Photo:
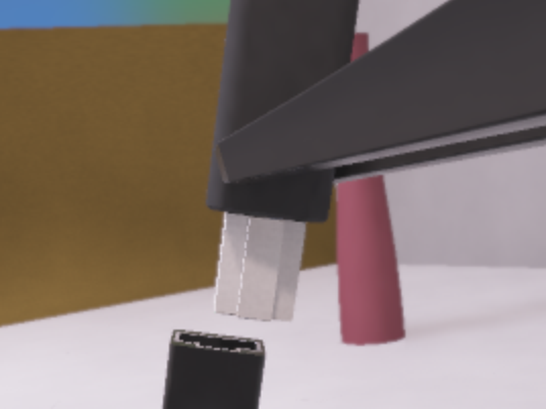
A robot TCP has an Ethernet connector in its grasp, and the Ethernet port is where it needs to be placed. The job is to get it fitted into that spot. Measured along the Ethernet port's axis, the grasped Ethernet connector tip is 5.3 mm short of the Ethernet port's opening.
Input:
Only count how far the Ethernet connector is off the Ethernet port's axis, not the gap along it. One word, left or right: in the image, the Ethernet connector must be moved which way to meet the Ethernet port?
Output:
left
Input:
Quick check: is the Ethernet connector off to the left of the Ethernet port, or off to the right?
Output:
It's off to the right.
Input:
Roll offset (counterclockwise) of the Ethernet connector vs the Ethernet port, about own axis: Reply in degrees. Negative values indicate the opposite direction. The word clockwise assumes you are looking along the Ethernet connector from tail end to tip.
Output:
1
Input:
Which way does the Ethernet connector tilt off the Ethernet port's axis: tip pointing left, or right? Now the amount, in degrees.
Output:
0°
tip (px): (252, 314)
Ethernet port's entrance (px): (218, 341)
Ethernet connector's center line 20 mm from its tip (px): (269, 180)
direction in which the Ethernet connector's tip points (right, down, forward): [-0.12, 0.97, 0.19]
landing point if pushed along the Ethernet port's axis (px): (247, 348)
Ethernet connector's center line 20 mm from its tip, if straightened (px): (269, 180)
